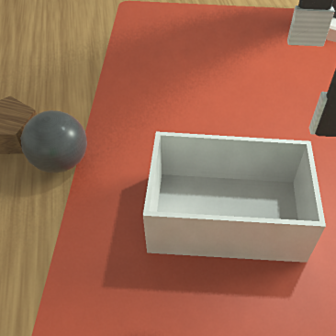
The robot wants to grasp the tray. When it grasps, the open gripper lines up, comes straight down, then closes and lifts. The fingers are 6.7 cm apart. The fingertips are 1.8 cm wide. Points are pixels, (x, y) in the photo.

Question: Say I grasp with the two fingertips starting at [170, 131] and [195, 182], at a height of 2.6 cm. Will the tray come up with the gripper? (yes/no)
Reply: yes
